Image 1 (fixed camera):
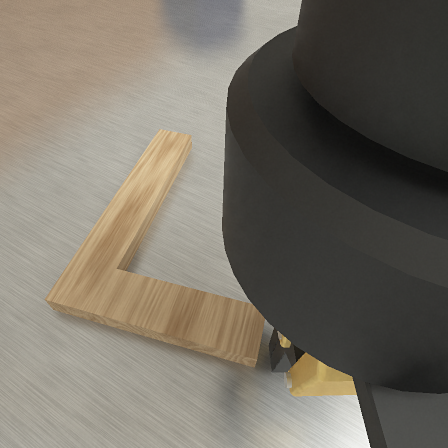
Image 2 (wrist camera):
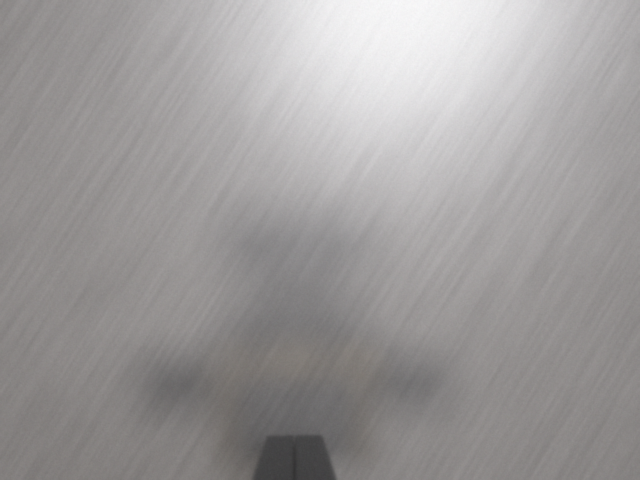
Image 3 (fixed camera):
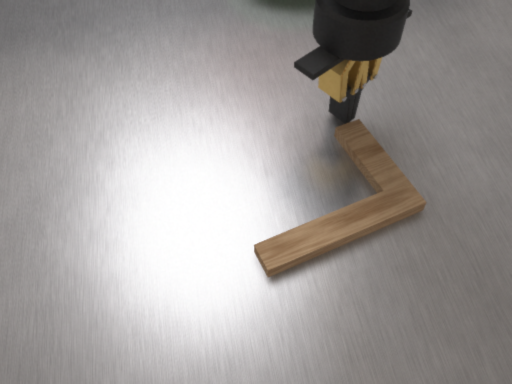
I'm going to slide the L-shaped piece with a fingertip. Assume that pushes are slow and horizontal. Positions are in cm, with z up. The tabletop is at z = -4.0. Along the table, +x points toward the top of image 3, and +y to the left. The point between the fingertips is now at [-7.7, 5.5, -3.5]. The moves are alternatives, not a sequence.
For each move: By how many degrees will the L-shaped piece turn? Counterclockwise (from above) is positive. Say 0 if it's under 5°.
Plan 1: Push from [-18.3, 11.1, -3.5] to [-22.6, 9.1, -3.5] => 22
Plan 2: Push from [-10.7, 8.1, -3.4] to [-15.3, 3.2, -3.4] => -15
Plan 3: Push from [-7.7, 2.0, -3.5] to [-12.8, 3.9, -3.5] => 13
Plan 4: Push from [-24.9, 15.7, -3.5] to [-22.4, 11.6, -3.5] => 0
